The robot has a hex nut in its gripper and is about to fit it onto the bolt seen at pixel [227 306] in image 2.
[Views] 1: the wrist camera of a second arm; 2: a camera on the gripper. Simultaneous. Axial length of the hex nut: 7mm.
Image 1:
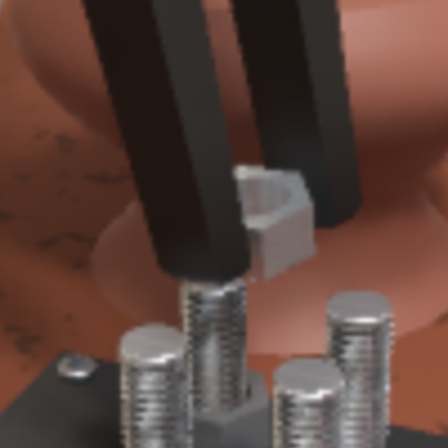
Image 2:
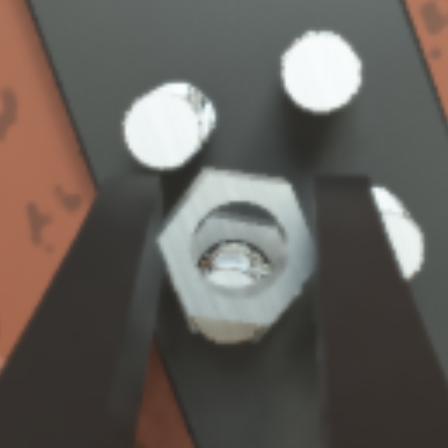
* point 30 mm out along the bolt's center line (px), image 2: (212, 371)
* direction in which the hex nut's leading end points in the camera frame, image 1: [0.06, 0.84, 0.54]
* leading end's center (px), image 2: (234, 240)
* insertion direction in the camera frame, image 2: [0.01, -0.13, 0.99]
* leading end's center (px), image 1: (254, 248)
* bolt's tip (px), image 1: (213, 276)

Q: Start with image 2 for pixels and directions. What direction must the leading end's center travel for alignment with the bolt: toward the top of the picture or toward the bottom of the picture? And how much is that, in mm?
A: 7 mm down

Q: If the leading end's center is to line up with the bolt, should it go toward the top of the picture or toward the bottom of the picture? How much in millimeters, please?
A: 7 mm down
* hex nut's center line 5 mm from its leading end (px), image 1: (251, 210)
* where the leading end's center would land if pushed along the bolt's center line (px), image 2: (237, 231)
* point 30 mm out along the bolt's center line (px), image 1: (210, 38)
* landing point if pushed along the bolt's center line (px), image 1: (254, 299)

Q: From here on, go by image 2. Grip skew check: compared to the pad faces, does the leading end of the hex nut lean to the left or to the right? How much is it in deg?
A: 5 degrees left
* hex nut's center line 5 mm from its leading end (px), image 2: (238, 247)

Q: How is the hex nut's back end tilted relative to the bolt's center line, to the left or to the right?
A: right

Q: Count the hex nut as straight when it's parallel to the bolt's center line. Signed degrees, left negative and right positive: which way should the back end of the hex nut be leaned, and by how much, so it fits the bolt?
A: -6°

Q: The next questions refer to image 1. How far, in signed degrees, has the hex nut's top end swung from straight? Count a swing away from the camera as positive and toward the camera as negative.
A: -4°

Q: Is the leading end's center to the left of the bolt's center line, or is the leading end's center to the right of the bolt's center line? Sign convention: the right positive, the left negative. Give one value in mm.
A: 5
